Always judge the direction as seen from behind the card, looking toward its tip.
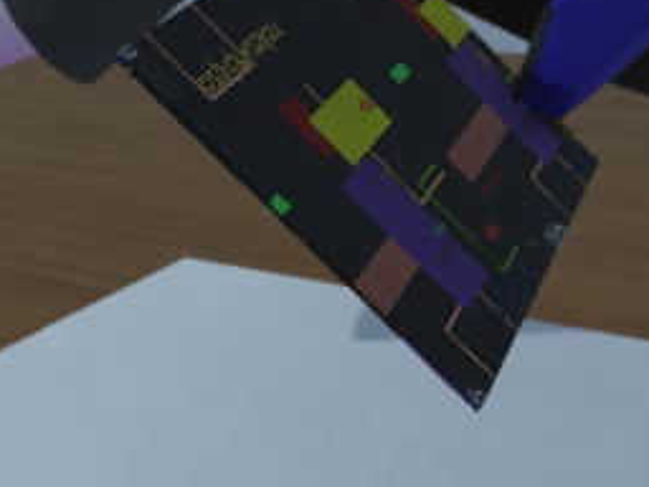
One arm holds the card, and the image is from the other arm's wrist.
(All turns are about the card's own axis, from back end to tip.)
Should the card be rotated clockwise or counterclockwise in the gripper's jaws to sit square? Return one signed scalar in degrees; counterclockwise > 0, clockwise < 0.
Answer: -17.5
